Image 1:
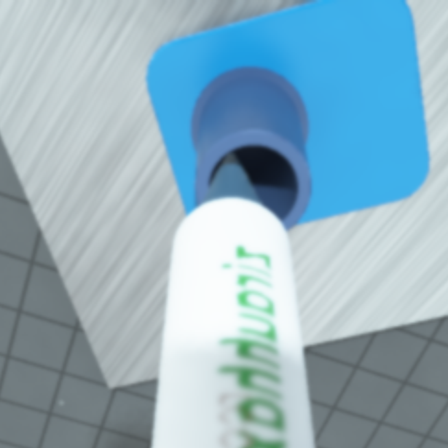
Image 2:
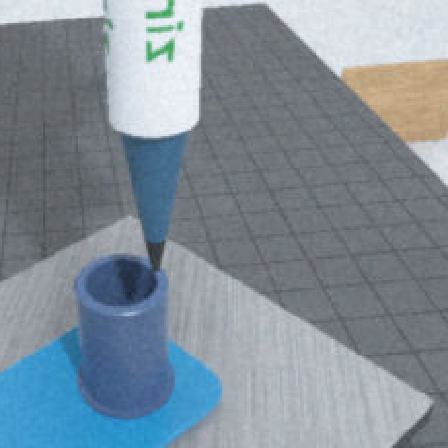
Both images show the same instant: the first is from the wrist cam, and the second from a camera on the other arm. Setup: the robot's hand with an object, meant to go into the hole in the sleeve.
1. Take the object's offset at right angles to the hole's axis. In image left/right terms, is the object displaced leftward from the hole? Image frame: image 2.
No
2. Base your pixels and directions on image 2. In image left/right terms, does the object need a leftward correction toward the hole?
Yes
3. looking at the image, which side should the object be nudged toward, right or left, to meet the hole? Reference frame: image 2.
left
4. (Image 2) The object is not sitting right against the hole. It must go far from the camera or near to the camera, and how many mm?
Far from the camera, by 7.3 mm.
